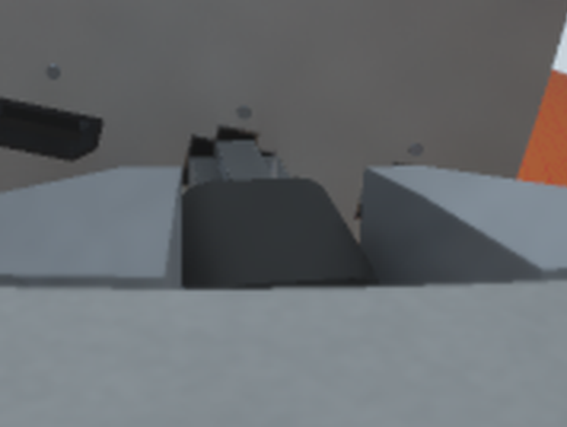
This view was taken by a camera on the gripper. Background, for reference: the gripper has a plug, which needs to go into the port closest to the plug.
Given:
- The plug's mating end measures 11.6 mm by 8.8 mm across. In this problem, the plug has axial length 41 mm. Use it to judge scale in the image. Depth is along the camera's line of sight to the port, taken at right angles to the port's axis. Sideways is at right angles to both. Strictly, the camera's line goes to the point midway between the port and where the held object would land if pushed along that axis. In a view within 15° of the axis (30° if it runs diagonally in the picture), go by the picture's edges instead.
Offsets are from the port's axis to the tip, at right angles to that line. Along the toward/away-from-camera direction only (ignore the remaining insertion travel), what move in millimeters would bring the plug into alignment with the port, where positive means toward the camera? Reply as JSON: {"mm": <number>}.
{"mm": -1}
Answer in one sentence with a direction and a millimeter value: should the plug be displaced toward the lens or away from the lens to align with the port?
It should be displaced 1 mm away from the lens.
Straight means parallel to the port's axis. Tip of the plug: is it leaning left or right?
Right.
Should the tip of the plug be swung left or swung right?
It should be swung left.
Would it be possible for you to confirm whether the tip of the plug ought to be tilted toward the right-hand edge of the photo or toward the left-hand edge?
It ought to be tilted toward the left-hand edge.
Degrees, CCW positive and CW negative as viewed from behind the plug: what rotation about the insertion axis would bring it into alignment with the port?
-14°
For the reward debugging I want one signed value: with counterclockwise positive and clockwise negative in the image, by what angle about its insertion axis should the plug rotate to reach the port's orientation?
-14°
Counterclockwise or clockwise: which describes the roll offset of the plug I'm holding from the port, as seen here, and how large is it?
Counterclockwise, 14°.
